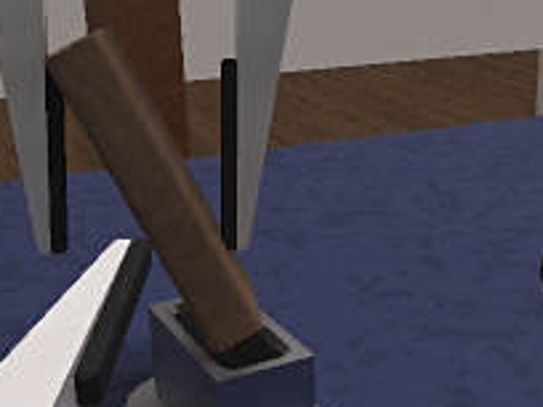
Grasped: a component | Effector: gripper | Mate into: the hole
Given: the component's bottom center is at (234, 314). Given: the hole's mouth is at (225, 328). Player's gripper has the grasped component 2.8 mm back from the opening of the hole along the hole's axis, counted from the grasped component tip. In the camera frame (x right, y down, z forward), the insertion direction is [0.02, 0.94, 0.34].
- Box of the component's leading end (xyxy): [207, 279, 264, 355]
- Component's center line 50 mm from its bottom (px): (88, 57)
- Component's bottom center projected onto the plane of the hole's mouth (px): (234, 329)
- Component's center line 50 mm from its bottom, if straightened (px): (217, 25)
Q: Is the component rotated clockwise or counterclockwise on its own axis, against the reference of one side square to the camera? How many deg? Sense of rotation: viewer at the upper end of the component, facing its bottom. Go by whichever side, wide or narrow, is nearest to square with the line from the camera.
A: Clockwise, 6.6°
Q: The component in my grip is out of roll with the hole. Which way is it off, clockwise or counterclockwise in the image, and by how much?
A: Clockwise, by 18.9°.
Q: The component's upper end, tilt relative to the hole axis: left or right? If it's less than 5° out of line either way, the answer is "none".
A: Left
